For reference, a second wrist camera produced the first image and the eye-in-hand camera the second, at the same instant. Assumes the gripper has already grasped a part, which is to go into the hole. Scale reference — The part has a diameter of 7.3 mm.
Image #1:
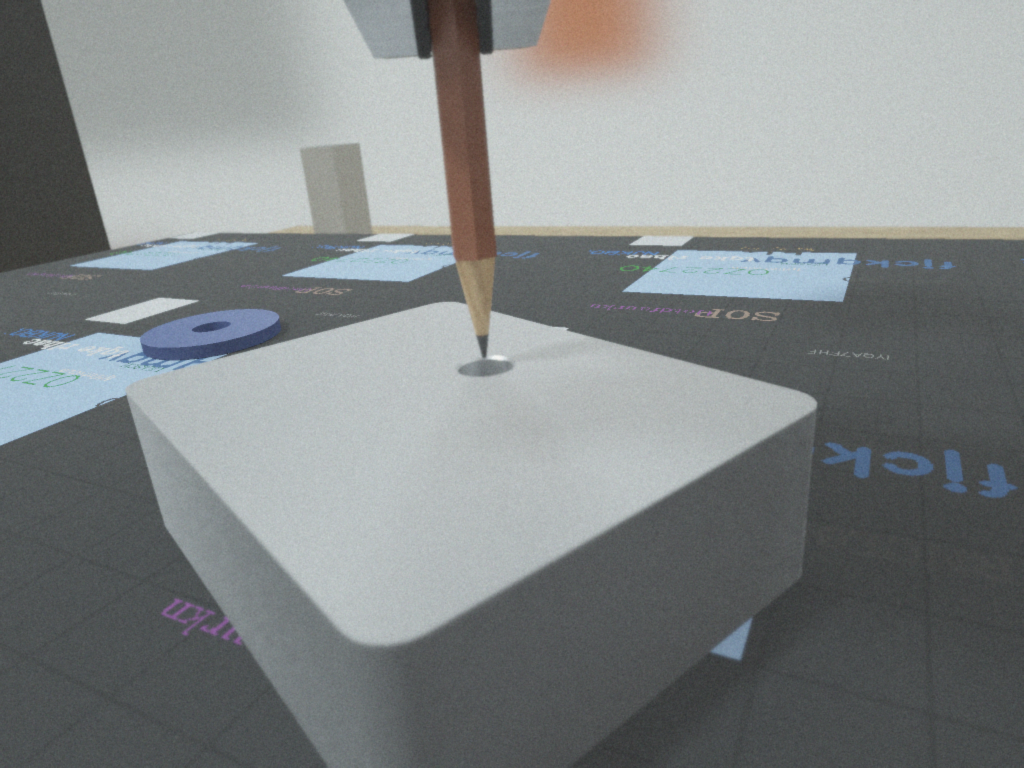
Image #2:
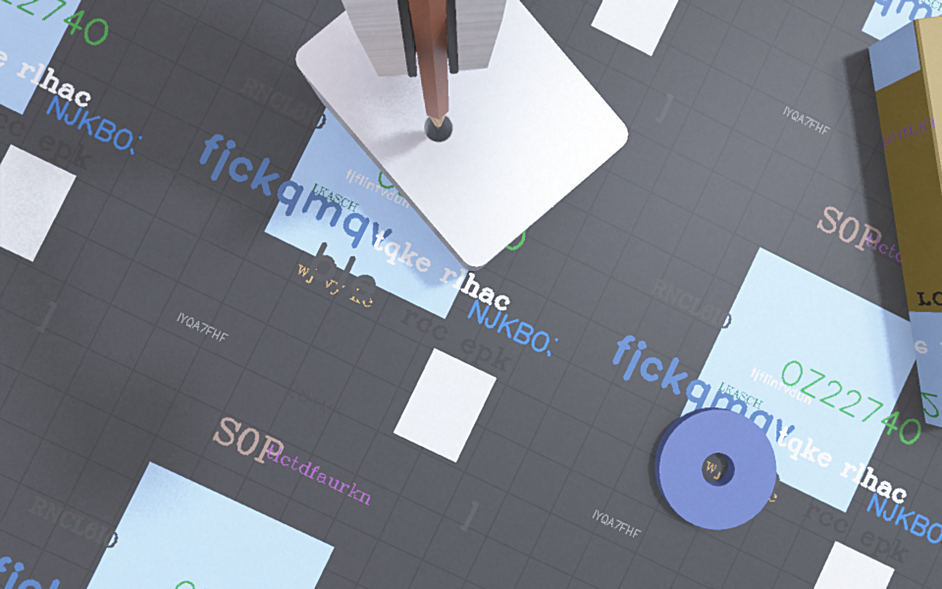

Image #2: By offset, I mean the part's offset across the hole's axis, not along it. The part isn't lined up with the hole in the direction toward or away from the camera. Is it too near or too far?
Too near

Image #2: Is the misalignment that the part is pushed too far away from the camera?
No

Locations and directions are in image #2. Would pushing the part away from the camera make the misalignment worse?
No
